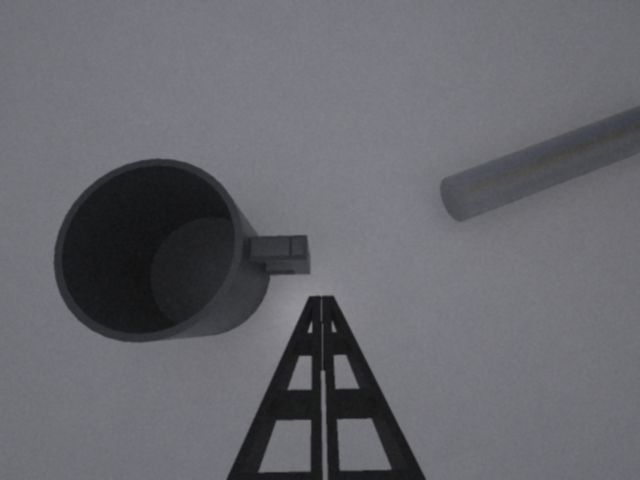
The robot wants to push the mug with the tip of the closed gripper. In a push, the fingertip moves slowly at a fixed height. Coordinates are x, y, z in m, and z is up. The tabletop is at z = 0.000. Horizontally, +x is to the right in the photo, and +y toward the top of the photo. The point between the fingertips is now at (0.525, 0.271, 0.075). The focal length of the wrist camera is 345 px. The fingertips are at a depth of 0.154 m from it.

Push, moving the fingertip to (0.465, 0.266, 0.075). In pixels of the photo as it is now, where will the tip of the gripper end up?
(185, 312)

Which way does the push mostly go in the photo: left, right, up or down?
left

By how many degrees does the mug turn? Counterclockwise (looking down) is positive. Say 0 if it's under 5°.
-22

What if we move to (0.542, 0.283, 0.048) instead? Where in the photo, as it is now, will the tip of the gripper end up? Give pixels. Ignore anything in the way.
(353, 282)

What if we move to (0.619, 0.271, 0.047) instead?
(500, 304)
